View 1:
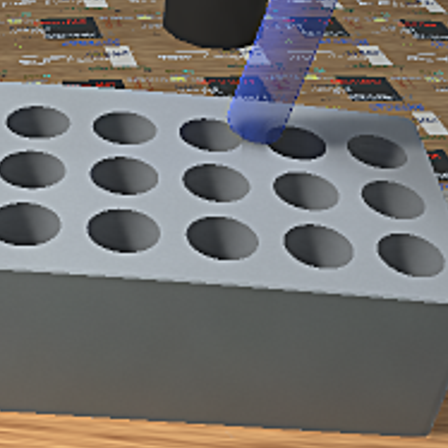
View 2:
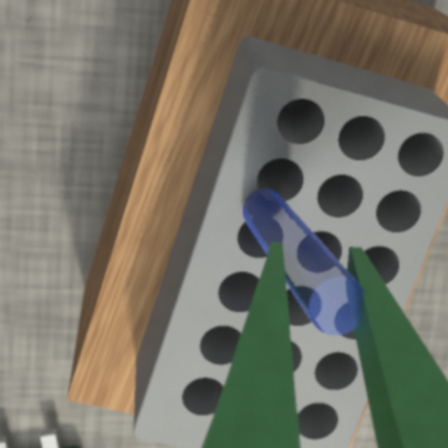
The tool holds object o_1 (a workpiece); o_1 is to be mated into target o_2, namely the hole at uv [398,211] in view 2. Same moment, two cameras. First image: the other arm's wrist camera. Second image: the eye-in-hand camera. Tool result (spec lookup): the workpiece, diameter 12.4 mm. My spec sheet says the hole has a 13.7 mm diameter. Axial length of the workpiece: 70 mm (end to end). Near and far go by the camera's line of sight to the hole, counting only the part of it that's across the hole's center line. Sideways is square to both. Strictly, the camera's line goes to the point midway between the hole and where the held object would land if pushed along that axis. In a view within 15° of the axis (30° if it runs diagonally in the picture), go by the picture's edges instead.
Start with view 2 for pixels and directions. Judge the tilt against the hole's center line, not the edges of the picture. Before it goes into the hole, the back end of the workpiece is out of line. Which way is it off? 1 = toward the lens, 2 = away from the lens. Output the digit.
1

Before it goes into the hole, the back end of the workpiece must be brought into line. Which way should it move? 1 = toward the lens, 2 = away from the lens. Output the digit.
2

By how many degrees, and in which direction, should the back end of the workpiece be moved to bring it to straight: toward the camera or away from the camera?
6°, away from the camera

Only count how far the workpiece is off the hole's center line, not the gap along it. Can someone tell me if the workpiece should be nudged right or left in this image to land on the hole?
It should be nudged right.

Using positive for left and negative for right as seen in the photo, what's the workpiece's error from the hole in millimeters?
+35.2 mm

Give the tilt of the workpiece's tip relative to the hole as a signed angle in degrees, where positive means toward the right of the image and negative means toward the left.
-9°

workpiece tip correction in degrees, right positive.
9

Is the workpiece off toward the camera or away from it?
toward

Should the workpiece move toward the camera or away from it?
away
